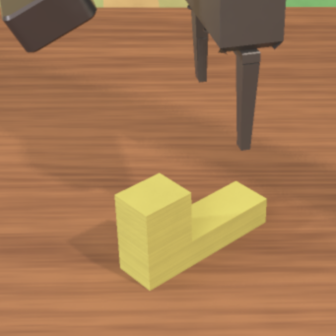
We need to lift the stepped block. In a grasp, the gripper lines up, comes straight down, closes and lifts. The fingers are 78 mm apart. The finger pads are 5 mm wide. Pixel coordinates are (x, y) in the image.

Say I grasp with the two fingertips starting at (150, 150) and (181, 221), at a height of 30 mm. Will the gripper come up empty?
Yes.
